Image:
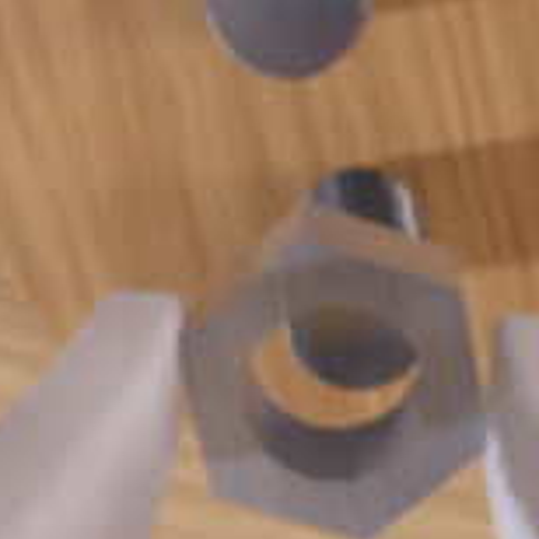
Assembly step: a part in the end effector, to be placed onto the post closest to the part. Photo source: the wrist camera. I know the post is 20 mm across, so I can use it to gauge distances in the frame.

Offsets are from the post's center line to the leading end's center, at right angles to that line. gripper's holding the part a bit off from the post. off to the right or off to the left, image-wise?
to the left
